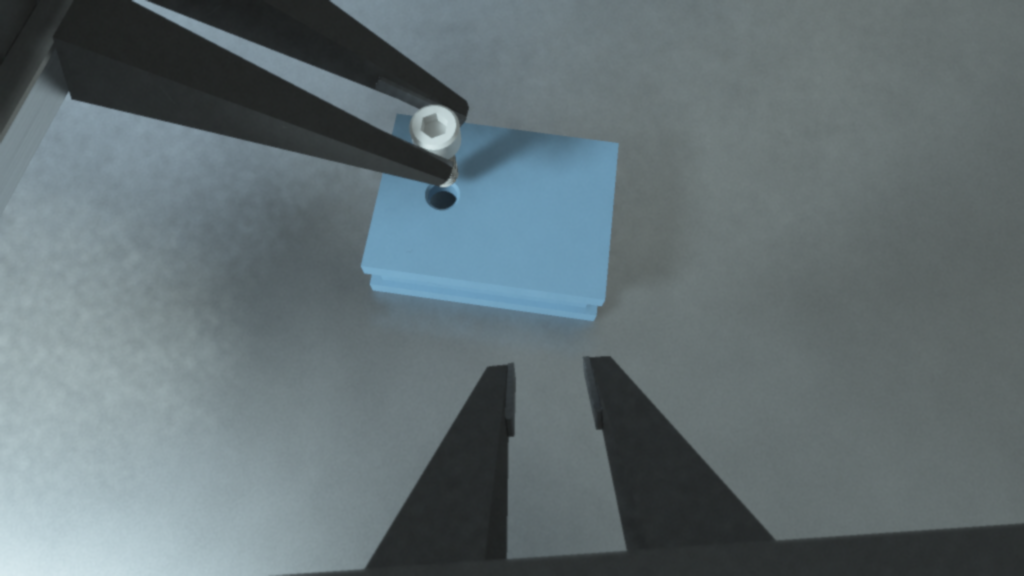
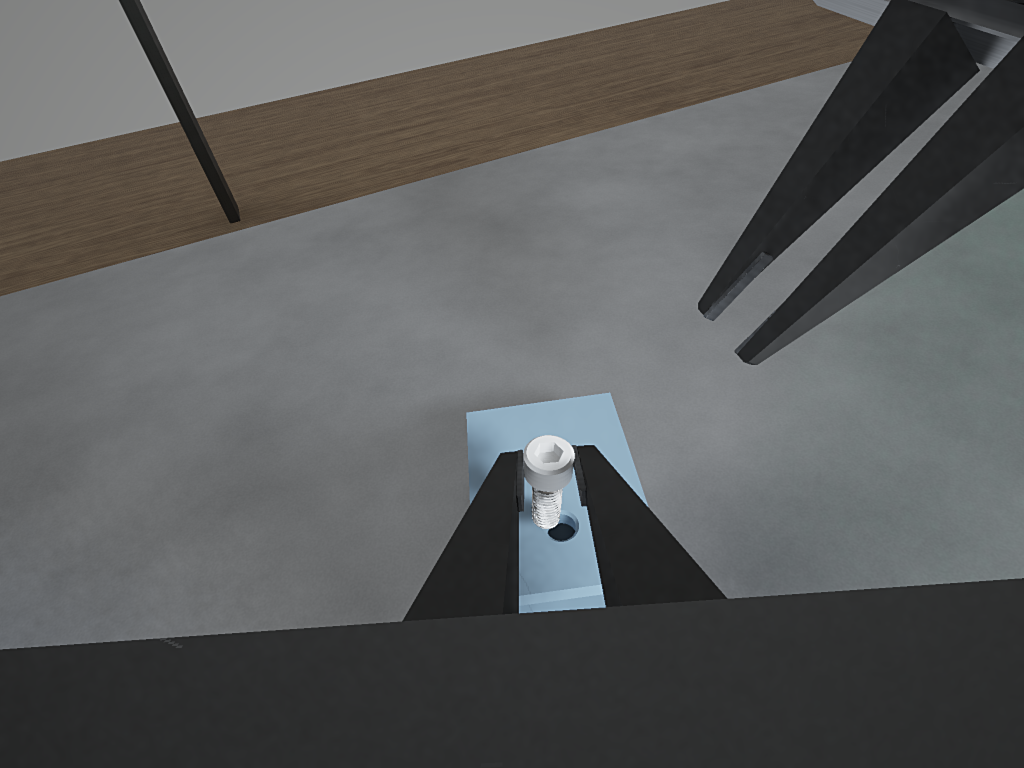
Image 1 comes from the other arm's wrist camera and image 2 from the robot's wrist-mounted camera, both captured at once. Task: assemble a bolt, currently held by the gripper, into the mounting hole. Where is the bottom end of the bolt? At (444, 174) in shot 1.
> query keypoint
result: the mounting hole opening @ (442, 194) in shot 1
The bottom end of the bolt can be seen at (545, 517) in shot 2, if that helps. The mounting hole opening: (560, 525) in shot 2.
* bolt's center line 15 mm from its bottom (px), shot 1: (439, 150)
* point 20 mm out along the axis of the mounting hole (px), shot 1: (437, 158)
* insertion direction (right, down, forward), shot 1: [-0.03, 0.35, 0.94]
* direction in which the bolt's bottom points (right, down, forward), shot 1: [0.00, 0.27, 0.96]
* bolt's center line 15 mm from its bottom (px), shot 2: (547, 484)
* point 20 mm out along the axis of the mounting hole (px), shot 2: (557, 482)
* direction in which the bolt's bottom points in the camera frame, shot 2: [0.02, 0.73, 0.69]
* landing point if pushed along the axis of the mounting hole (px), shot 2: (546, 526)
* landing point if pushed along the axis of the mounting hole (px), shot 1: (445, 183)

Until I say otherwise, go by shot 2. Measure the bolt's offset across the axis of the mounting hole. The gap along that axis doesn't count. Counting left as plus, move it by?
-4.0 mm

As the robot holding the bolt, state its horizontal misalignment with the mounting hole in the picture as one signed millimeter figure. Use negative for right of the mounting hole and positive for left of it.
+4.0 mm

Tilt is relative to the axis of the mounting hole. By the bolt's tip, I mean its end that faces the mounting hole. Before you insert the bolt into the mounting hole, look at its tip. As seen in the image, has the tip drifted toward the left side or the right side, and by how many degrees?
The left side, 5 degrees

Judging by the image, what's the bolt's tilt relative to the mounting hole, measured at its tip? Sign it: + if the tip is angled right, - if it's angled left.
-5°

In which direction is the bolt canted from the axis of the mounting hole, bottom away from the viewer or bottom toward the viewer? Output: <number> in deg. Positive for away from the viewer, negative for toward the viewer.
1
